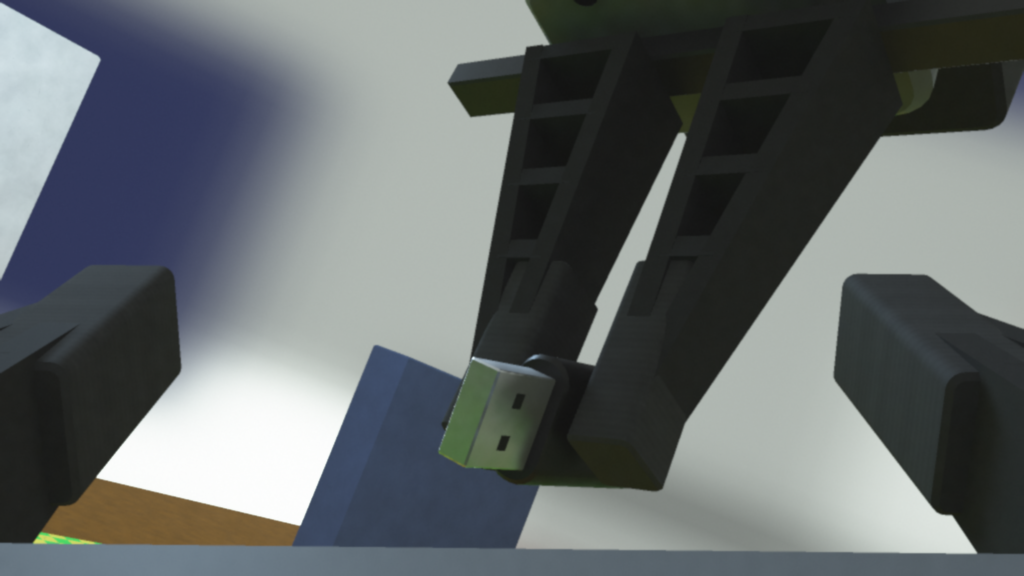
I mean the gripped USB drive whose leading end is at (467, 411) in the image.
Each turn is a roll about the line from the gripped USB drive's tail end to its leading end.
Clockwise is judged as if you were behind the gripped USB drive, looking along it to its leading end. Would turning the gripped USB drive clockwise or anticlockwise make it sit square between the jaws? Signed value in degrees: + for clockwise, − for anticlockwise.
17.4
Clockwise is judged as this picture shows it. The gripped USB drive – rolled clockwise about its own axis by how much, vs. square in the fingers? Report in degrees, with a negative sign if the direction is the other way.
17.4
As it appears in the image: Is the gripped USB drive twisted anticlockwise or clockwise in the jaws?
Clockwise
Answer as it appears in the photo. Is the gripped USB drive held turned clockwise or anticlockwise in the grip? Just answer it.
Clockwise
